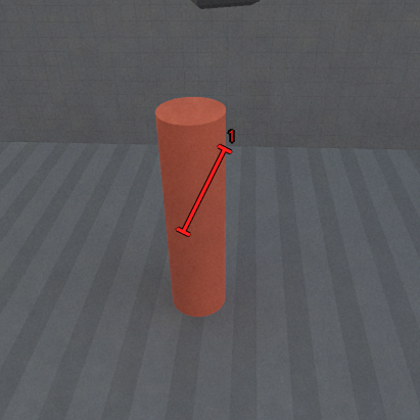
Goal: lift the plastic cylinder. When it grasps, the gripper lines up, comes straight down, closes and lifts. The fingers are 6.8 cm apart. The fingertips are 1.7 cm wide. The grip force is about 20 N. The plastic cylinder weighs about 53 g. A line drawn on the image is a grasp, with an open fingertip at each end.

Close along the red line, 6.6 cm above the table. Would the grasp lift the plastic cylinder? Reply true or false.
true
